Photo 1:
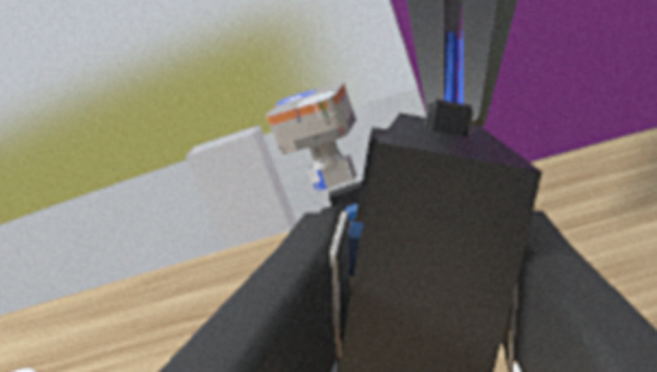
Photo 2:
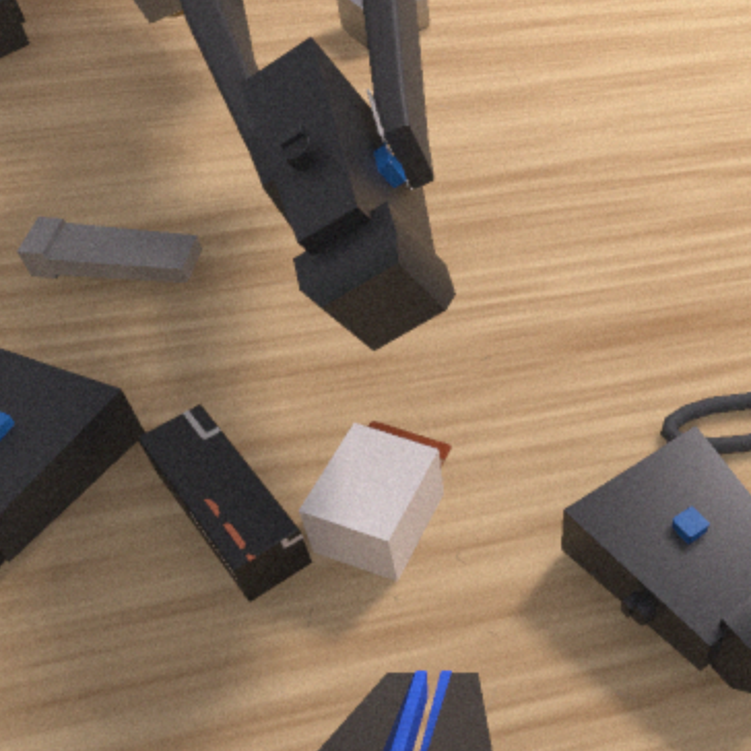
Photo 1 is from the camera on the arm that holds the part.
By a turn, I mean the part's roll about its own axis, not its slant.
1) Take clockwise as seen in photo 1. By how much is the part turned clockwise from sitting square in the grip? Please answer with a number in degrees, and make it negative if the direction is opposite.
11
